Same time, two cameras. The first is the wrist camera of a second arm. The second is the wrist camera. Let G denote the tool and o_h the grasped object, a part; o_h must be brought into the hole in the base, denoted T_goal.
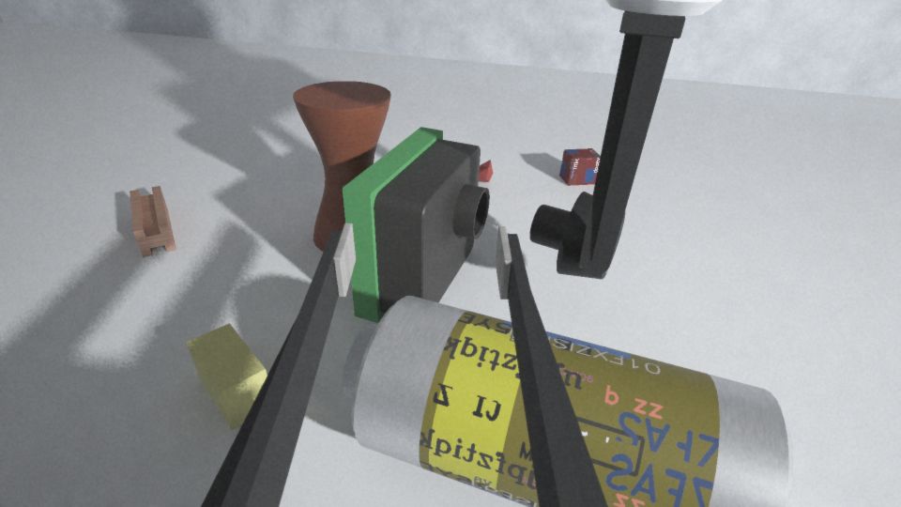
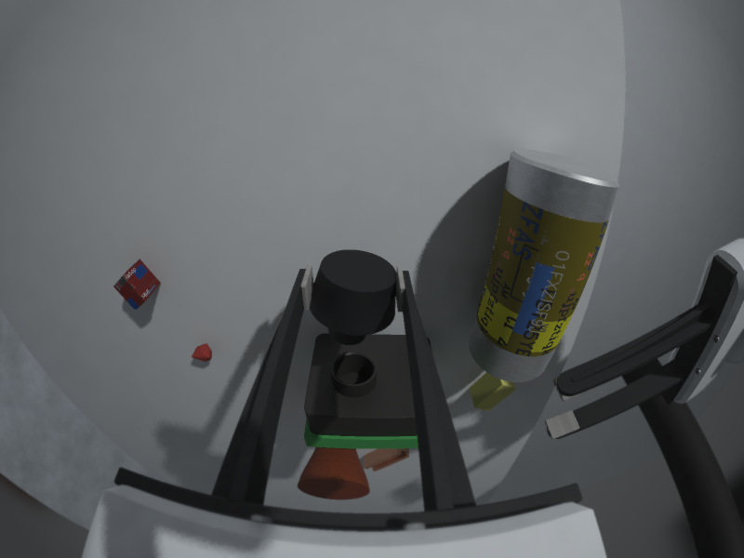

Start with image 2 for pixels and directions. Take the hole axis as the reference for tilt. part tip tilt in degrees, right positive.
-9
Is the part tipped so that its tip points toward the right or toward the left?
Its tip points toward the left.
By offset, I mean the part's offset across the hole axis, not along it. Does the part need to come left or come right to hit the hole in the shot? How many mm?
Right, 3.2 mm
